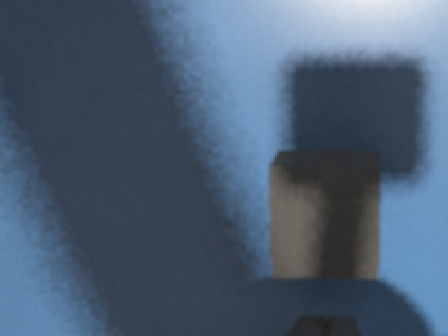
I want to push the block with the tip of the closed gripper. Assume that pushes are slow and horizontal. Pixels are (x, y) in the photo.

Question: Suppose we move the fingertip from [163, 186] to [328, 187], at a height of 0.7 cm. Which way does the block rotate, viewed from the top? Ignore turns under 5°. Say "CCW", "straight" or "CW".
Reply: CW
